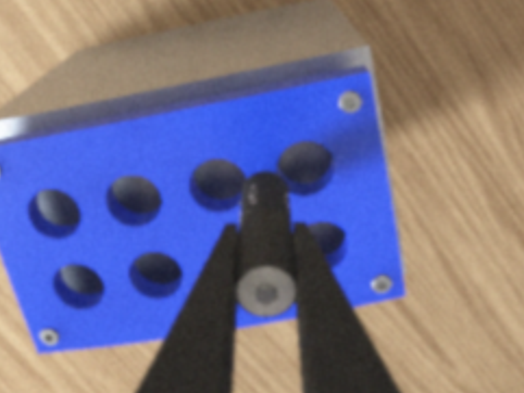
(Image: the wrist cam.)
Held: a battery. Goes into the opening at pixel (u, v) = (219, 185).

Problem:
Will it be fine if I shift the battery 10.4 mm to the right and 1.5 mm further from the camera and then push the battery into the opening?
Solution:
Not yet. That move goes the wrong way. Shift the battery 10.4 mm to the left and 1.5 mm further from the camera. Then push it straight in.

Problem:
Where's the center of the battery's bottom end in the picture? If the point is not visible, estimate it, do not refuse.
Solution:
x=265, y=192

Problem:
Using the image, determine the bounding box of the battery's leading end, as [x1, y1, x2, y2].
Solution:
[242, 170, 288, 212]

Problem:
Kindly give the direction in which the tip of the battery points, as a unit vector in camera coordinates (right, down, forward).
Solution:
[0.01, -0.20, 0.98]

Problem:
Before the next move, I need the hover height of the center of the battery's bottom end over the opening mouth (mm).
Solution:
5.3

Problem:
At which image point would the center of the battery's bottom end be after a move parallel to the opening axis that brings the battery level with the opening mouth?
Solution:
x=265, y=183

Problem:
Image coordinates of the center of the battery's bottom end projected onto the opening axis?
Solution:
x=217, y=194
